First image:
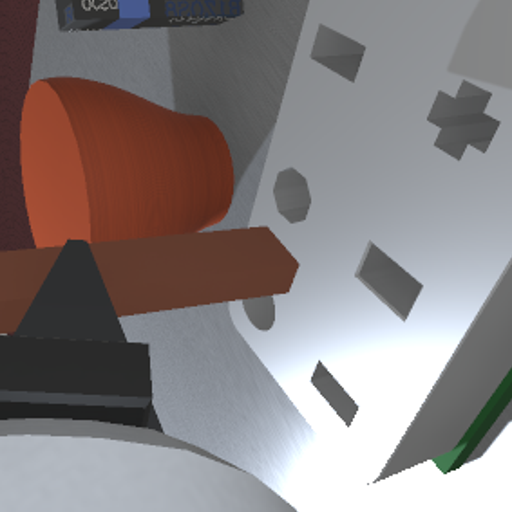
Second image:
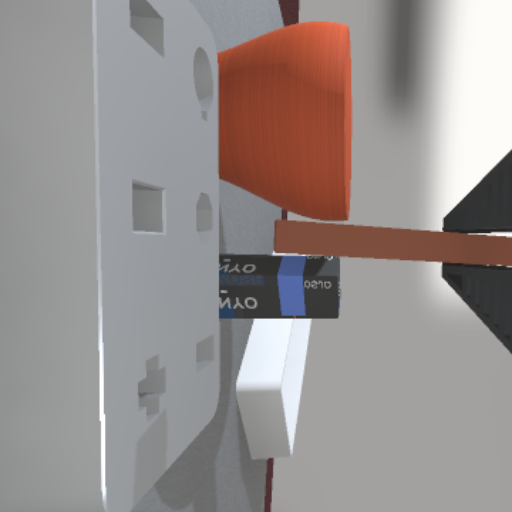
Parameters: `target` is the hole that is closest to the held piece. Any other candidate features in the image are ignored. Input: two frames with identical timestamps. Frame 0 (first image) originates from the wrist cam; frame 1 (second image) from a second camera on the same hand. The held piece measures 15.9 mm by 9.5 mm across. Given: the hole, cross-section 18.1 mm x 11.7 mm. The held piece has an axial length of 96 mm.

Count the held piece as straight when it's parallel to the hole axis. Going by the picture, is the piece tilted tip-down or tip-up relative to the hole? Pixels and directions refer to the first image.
tip-down
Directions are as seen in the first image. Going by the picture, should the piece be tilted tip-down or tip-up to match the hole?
tip-up
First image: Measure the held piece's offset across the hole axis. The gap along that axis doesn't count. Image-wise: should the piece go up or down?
Down
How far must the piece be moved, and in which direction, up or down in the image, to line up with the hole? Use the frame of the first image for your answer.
12.0 mm down
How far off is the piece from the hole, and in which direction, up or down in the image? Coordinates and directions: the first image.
12.0 mm up
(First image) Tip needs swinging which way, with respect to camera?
Away from the camera.
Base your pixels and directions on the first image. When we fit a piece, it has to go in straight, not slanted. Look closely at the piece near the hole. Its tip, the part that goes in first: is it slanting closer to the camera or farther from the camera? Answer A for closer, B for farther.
A
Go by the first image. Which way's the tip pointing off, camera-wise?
Toward the camera.
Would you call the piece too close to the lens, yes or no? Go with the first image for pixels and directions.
No
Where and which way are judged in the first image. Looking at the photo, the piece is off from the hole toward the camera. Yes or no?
No
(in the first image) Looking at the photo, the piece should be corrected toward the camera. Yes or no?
Yes
